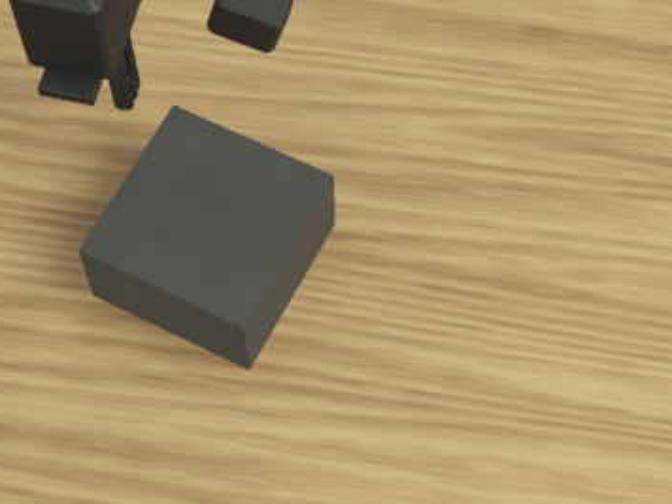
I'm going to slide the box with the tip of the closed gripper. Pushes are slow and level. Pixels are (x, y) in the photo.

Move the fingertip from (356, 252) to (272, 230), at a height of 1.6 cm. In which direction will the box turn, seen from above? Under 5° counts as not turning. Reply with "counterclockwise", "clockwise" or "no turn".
counterclockwise
